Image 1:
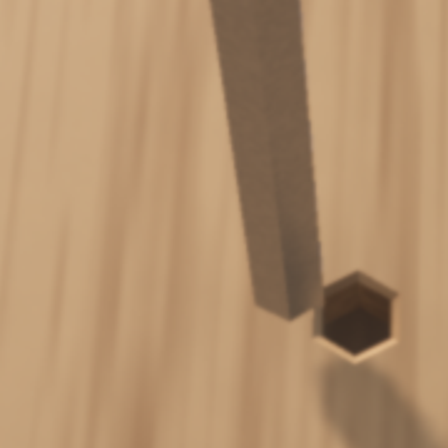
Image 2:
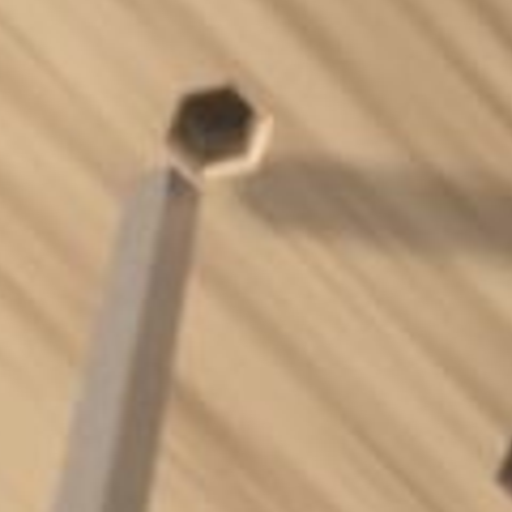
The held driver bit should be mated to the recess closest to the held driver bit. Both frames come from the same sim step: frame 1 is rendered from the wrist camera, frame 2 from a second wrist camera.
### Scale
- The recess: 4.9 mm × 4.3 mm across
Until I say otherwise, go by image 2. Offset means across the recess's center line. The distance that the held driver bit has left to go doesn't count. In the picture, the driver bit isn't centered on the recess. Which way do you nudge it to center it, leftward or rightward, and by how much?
Rightward, 3 mm
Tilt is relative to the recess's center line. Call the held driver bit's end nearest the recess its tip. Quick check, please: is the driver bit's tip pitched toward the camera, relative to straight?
No
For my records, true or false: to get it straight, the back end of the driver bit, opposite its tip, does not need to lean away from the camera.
False
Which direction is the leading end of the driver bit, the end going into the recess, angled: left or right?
right
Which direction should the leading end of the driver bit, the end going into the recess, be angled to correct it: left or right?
left
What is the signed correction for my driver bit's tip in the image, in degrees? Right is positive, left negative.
-3°
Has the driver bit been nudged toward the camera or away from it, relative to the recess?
Away from it
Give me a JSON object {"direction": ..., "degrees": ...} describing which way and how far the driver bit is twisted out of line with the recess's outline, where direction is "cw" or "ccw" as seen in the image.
{"direction": "ccw", "degrees": 5}
